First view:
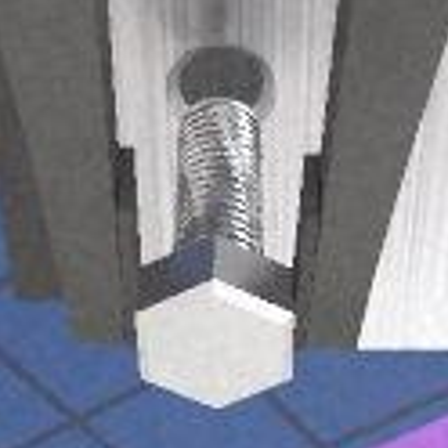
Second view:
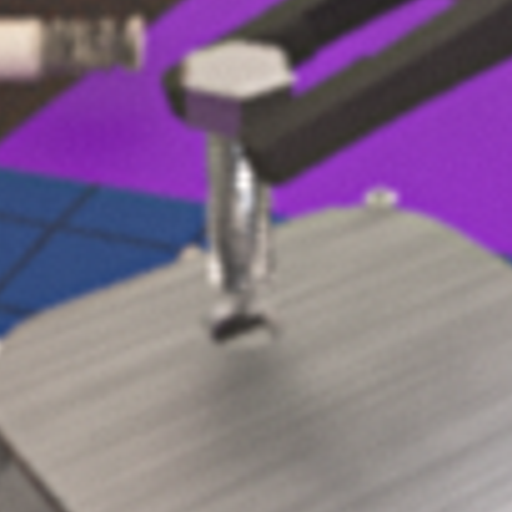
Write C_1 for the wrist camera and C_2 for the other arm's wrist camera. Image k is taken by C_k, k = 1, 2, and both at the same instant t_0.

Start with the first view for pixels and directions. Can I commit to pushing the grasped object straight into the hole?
Yes. It's lined up and straight, so guide it straight in.
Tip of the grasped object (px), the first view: (220, 131)
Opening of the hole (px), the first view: (221, 91)
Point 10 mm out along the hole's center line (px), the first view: (219, 142)
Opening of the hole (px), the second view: (242, 323)
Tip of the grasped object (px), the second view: (241, 280)
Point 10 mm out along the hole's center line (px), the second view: (241, 268)
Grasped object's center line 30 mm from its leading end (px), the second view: (237, 106)
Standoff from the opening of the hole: 8 mm
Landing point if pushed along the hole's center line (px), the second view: (242, 323)
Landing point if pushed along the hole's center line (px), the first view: (221, 91)
